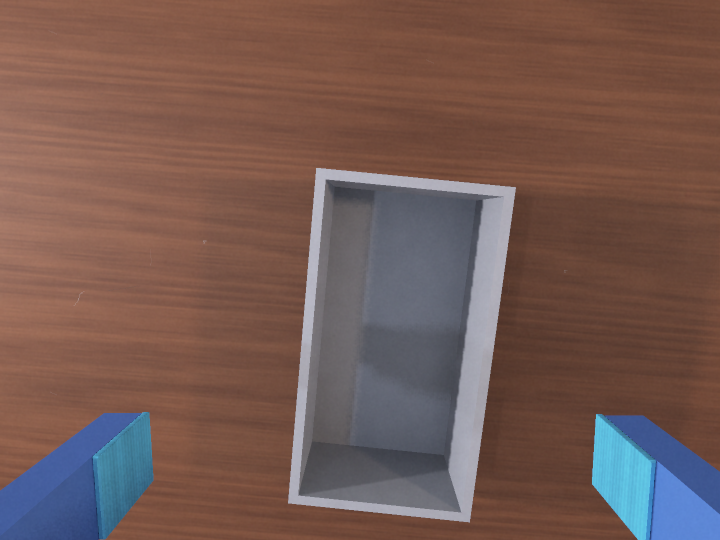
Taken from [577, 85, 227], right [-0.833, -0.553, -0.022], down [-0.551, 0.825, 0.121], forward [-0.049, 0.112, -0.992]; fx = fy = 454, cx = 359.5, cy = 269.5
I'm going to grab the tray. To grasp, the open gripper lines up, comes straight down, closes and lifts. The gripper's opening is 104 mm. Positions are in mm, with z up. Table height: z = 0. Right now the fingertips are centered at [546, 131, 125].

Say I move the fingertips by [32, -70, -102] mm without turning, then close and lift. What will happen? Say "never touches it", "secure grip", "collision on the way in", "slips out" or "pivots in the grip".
slips out

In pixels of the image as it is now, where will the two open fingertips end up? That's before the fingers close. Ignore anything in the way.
[280, 165] and [517, 164]

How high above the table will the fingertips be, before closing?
23 mm

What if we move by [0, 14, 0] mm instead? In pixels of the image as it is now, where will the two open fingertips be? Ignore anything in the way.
[122, 492] and [556, 496]
